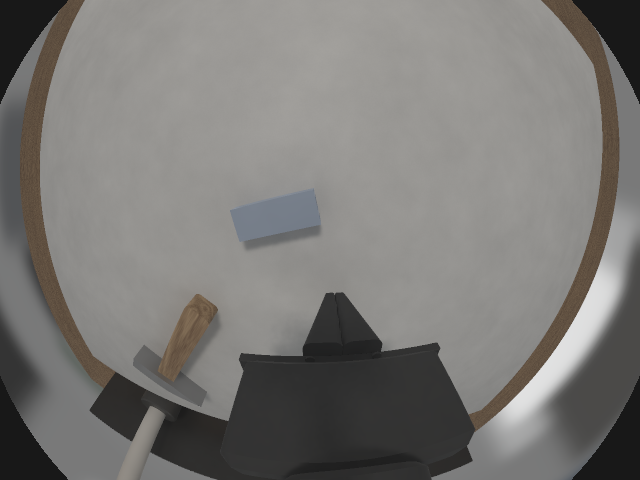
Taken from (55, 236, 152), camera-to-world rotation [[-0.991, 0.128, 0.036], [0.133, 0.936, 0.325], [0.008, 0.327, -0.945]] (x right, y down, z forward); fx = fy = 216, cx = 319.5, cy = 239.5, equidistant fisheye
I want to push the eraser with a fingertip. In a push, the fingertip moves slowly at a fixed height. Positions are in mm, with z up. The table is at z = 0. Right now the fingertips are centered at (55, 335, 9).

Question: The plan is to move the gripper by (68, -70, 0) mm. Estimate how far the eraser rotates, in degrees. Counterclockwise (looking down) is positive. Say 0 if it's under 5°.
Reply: -25
